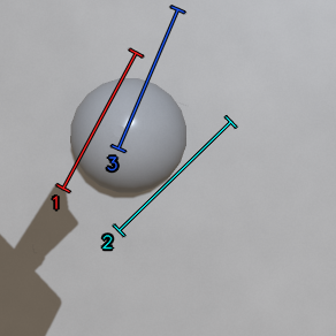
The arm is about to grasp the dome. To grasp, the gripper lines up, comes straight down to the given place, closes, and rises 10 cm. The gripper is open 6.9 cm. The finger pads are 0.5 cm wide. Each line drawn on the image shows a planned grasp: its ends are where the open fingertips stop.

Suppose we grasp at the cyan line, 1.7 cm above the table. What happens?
The fingers miss it, and close on air.
